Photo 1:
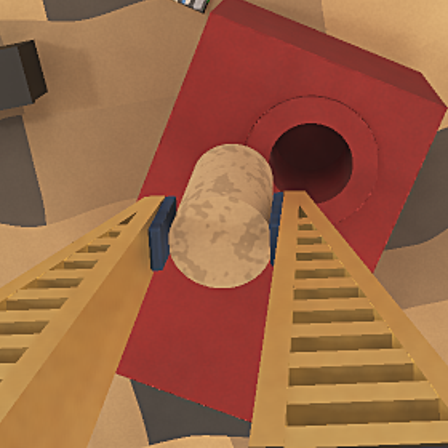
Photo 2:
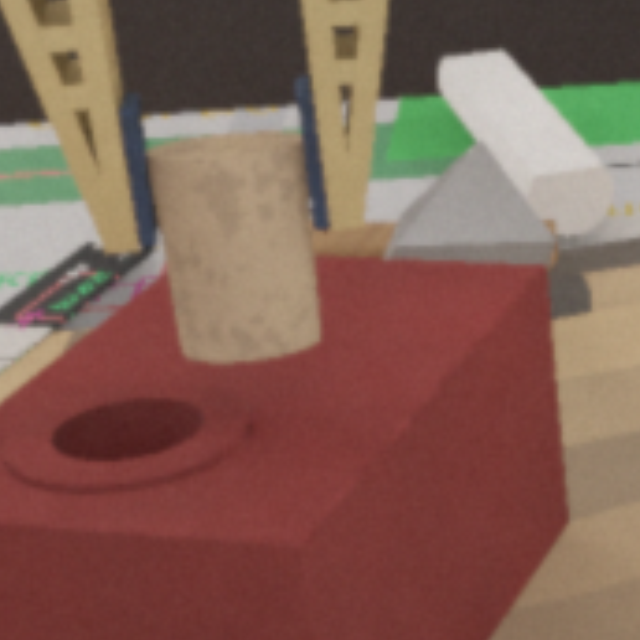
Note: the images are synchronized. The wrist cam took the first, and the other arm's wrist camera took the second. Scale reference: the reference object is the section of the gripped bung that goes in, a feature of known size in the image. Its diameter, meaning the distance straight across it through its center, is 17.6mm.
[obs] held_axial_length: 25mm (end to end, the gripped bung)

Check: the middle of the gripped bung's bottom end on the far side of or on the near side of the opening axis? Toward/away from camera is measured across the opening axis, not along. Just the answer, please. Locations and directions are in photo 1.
Far side
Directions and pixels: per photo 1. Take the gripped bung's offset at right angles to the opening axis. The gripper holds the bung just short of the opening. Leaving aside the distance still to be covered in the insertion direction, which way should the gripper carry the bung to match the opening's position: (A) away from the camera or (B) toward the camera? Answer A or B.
B
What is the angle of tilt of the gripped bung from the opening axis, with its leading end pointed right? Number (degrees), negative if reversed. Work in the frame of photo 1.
-1
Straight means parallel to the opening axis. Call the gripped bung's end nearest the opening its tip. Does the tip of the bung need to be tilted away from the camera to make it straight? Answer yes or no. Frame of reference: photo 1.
yes
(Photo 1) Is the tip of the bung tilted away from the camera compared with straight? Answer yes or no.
no
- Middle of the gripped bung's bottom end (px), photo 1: (232, 180)
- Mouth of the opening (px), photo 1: (310, 164)
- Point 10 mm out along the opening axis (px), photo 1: (311, 178)
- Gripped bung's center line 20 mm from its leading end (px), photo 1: (223, 230)
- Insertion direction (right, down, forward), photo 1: [-0.02, -0.18, 0.98]
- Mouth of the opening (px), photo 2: (128, 428)
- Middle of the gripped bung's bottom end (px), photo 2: (252, 343)
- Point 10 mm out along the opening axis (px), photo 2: (115, 353)
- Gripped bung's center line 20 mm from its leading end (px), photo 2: (230, 182)
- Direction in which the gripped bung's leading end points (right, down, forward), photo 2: [0.07, 0.96, 0.28]
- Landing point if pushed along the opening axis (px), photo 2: (262, 412)
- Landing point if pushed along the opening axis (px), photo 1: (236, 166)
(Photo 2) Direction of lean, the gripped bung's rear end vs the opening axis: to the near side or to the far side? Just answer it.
Far side
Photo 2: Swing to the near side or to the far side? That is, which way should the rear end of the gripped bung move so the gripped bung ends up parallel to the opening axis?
Near side
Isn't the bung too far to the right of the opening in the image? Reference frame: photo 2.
Yes
